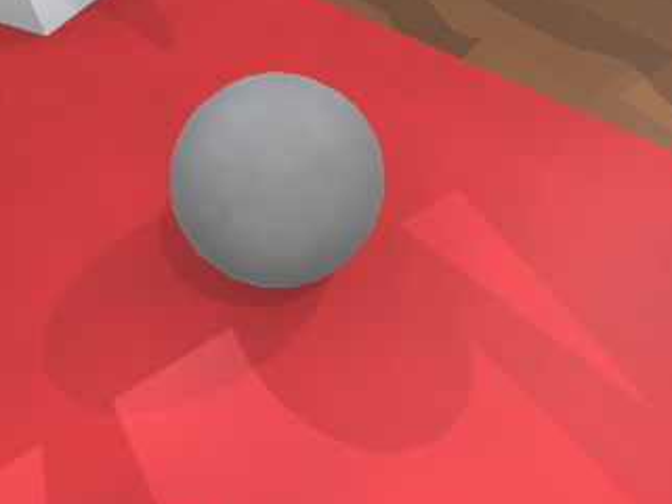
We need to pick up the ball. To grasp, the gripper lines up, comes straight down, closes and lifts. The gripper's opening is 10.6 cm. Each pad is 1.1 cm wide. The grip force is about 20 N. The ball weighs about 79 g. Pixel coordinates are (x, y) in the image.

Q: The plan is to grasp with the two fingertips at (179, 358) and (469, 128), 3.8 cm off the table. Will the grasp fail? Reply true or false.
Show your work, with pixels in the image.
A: Way in: clear.
The fingers overlap it by 1.3 cm from their tips.
They meet a corner or a slope.
That's too steep for friction to hold.
Answer: true
